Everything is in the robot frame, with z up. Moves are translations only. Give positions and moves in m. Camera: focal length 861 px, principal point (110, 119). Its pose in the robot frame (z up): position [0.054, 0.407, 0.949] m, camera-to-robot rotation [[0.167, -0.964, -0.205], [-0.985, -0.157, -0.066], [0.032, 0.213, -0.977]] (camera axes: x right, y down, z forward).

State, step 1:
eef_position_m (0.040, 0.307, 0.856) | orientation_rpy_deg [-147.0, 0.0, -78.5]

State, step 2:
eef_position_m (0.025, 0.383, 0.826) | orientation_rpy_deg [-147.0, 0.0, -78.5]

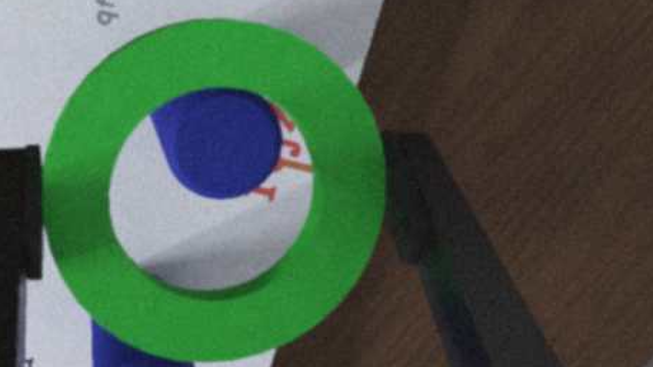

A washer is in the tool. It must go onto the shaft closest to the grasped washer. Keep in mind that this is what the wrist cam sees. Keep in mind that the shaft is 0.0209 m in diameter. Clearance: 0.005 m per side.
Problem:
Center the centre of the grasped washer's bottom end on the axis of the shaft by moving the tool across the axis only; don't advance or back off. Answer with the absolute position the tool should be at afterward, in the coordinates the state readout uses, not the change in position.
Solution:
(0.027, 0.377, 0.826)
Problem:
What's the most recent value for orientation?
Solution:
[-147.0, 0.0, -78.5]
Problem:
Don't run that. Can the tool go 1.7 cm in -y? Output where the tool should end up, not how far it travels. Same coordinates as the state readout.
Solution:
(0.025, 0.366, 0.826)
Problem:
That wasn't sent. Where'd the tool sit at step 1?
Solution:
(0.040, 0.307, 0.856)
